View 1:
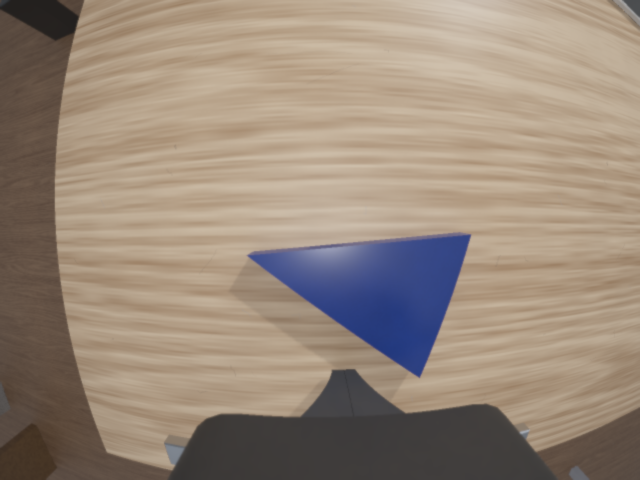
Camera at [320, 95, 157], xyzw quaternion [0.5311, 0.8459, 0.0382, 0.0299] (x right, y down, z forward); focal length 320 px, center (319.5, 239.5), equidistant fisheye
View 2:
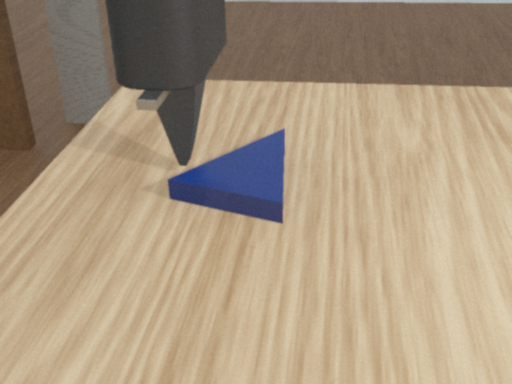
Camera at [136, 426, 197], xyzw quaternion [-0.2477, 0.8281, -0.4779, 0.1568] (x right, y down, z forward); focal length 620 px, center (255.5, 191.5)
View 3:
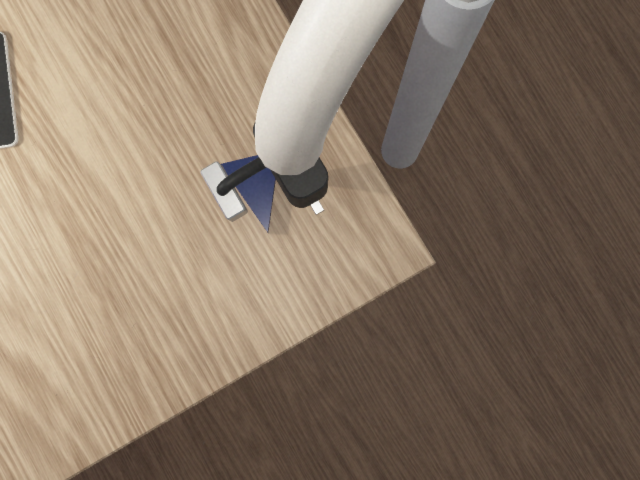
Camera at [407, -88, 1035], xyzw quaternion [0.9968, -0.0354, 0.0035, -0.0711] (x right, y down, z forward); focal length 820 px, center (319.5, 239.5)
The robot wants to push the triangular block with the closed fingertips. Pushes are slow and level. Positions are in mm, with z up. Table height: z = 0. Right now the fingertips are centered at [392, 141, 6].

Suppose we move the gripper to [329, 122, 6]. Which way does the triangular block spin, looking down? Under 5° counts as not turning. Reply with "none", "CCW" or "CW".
CW
